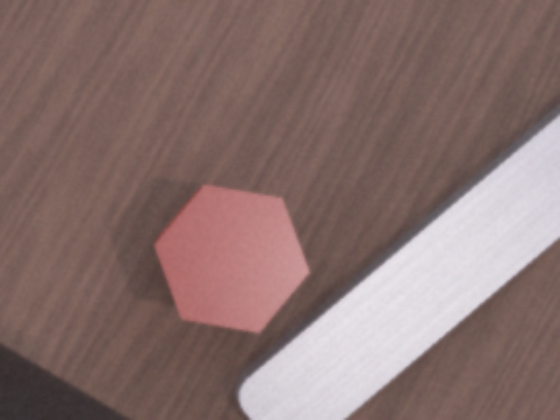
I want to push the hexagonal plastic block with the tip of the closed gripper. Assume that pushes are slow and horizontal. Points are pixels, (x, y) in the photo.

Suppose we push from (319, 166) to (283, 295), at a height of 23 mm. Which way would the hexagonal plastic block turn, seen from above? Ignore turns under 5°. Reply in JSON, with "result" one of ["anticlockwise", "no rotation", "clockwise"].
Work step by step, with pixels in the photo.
In the photo, it goes mostly down.
The center of mass is at (225, 255).
The push's line passes right of the center of mass.
Pushing down, right of the center of mass, turns it clockwise.
Answer: {"result": "clockwise"}
